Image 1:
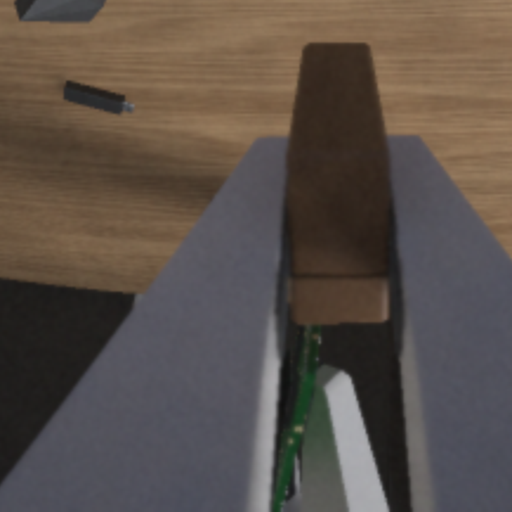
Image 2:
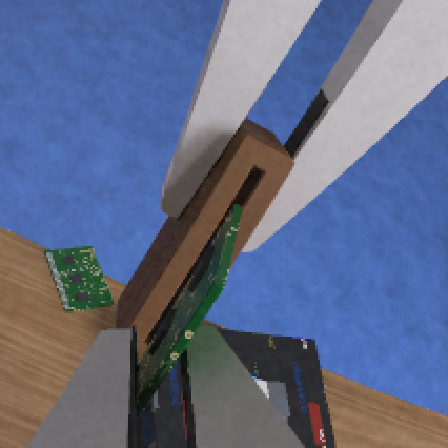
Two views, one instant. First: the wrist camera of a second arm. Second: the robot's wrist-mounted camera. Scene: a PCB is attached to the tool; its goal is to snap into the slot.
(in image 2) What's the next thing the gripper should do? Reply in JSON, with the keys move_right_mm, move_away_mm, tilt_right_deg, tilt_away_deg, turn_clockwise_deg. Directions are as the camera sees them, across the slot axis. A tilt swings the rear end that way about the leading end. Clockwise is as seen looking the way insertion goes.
{"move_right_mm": 5.2, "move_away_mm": -1.2, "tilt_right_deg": 11, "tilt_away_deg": 3, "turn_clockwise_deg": 2}
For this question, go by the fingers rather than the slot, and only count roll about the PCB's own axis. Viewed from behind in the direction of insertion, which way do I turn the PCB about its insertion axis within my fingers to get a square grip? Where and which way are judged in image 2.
Anticlockwise
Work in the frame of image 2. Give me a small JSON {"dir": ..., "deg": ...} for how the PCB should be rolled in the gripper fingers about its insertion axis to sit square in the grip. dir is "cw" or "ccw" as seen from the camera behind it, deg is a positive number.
{"dir": "ccw", "deg": 30}
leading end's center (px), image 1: x=319, y=287
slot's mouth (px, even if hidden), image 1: x=338, y=228
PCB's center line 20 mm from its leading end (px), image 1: x=300, y=372
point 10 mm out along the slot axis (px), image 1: x=339, y=282
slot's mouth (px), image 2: x=201, y=262
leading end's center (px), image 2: x=180, y=301
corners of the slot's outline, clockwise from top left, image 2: x=253, y=166, x=264, y=172, x=153, y=348, x=143, y=343
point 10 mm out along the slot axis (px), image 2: x=205, y=283
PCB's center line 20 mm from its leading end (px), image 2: x=161, y=352
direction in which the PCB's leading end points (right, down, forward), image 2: [0.23, -0.20, 0.95]
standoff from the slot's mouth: 13 mm
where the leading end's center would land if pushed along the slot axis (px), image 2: x=177, y=271
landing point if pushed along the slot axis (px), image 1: x=318, y=217
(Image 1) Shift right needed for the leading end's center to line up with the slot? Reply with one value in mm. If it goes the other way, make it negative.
+3
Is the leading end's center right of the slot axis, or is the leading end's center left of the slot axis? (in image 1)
left
